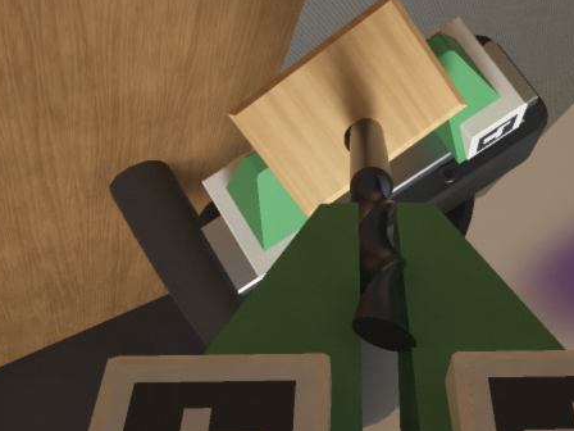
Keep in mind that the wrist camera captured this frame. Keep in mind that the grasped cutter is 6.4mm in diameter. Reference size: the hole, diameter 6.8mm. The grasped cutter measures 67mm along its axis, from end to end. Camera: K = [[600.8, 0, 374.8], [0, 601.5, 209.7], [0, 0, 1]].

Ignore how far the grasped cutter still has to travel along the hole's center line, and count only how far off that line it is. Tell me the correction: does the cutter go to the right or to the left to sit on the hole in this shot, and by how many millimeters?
To the left, 1.1 millimeters
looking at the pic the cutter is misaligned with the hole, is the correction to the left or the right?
to the left
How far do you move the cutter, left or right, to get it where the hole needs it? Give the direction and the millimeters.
1.1 mm left
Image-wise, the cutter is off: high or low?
High
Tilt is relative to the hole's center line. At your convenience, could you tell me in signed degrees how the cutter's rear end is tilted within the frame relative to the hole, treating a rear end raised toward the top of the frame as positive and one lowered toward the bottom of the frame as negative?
-8.7°
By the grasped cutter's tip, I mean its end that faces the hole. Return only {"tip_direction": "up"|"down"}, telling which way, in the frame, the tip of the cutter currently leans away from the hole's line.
{"tip_direction": "up"}
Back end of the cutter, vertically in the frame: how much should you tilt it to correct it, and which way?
8.7°, up
